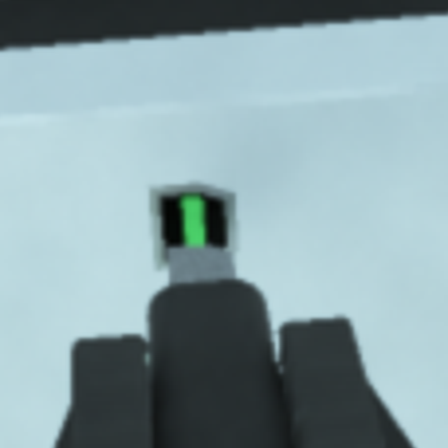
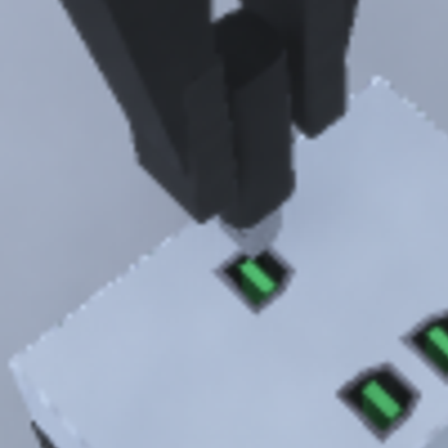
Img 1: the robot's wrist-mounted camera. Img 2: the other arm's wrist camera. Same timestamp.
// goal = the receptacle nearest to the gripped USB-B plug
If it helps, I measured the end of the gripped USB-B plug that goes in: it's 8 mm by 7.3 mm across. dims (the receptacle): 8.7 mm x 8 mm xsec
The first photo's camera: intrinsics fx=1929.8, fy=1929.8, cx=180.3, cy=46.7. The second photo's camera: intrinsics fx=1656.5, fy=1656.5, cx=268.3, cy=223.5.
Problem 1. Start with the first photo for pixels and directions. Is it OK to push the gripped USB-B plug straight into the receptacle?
Yes. It's lined up and straight, so push it straight in.
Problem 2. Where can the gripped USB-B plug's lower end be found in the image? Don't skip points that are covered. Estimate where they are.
[201, 276]
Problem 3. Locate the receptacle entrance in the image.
[194, 225]
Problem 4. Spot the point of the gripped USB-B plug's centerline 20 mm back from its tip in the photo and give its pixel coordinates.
[212, 360]
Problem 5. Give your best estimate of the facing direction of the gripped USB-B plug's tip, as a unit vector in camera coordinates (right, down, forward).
[-0.04, -0.32, 0.95]
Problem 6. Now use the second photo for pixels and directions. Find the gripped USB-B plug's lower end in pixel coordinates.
[253, 229]
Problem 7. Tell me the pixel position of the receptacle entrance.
[257, 274]
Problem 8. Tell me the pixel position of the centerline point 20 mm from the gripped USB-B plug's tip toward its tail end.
[246, 163]
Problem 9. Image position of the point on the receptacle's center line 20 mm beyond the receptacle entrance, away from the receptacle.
[251, 213]
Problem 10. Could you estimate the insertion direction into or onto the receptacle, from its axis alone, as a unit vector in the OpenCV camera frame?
[0.04, 0.49, 0.87]
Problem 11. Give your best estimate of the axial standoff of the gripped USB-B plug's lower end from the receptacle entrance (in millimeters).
15
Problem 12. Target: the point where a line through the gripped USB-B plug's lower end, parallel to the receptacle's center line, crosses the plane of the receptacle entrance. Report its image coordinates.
[257, 272]
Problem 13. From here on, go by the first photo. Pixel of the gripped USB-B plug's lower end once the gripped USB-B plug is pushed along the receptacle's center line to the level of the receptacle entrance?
[195, 224]
